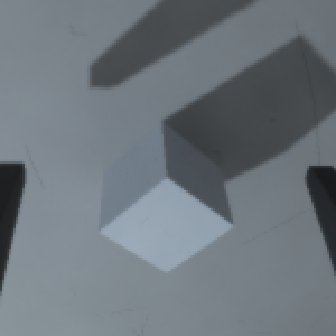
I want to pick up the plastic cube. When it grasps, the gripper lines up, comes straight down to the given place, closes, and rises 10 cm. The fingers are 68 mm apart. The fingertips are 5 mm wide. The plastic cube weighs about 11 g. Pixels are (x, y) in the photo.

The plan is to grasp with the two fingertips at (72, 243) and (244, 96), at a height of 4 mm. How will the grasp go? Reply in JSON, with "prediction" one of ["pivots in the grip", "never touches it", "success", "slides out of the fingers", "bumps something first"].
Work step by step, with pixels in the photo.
Way in: clear.
The fingers overlap it by 19 mm from their tips.
Width at the pads: 22 mm
Once gripped, the pads press on it head-on.
Weight: about 11 g
Center of mass: (164, 198), 3 mm horizontally from the middle of where it's gripped
The pads can hold that.
Answer: {"prediction": "success"}
